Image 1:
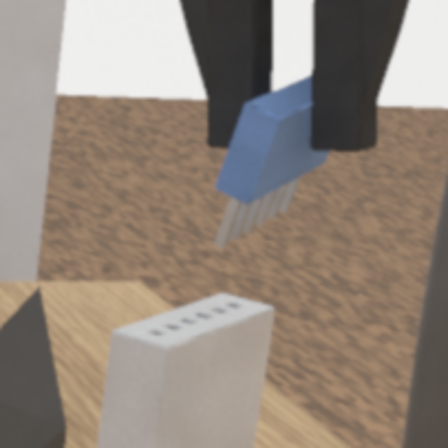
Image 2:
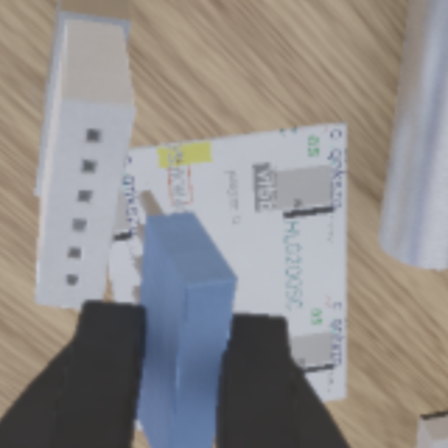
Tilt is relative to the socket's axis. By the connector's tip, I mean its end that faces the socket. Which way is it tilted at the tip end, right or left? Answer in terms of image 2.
left
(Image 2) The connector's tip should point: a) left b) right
b
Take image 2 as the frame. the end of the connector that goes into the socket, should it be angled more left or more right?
right
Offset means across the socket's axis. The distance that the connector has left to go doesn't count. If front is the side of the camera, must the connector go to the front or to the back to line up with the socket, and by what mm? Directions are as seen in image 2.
To the front, 1.1 mm.
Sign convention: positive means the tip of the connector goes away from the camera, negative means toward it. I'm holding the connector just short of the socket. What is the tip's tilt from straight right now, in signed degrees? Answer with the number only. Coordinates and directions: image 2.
-5
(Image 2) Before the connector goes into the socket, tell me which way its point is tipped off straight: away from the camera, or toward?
Toward
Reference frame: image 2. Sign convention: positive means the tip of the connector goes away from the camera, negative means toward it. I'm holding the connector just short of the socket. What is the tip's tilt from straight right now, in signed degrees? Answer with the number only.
-5
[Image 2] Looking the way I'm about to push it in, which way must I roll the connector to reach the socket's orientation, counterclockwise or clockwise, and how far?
Clockwise, 6°.
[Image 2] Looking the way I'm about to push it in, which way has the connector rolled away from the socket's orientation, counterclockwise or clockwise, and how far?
Counterclockwise, 6°.
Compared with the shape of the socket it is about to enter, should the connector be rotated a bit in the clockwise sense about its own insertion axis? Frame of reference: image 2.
Yes
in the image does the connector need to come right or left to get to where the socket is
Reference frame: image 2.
left
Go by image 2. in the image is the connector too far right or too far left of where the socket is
too far right
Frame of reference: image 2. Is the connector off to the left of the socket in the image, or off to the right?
It's off to the right.
